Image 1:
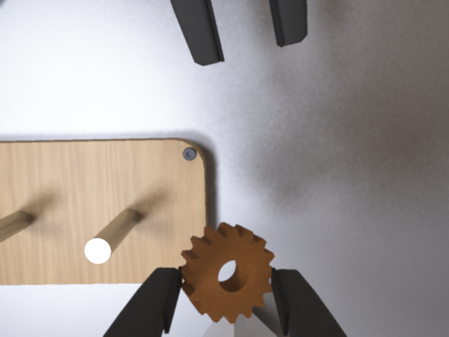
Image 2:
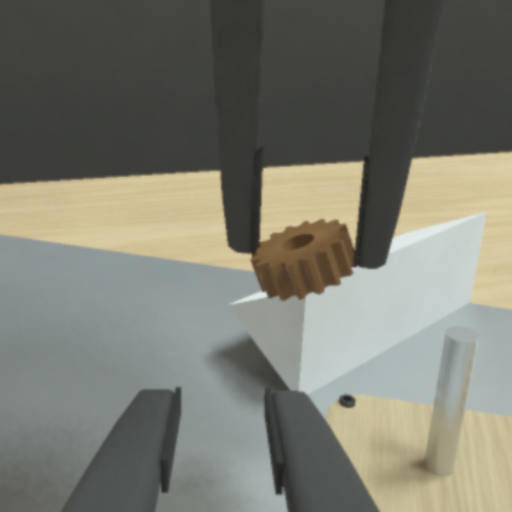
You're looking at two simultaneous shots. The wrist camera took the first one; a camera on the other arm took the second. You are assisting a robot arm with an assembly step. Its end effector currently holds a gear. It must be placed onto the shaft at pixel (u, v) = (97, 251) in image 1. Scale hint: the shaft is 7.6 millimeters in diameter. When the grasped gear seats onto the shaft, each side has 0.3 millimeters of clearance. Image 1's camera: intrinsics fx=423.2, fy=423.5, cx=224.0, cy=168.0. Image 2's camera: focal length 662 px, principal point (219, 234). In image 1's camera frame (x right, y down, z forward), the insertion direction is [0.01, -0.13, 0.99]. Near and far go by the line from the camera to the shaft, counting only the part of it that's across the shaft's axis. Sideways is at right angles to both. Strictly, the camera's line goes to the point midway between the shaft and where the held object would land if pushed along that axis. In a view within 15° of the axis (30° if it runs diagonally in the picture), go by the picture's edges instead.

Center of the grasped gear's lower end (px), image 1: (221, 266)
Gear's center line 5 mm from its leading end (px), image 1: (228, 271)
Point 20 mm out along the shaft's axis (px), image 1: (73, 276)
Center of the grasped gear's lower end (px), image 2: (308, 273)
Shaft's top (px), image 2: (462, 334)
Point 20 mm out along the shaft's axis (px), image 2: (475, 257)
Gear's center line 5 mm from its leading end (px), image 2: (302, 256)
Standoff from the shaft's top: 10.5 mm
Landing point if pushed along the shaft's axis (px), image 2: (306, 311)
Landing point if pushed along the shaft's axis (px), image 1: (222, 253)
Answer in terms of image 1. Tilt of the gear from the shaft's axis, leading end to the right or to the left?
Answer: Left
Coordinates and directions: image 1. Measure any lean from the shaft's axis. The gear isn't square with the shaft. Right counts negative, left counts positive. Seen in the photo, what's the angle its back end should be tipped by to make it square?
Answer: 16.7°
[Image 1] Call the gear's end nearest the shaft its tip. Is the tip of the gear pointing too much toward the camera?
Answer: No
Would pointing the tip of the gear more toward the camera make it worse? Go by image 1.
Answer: No
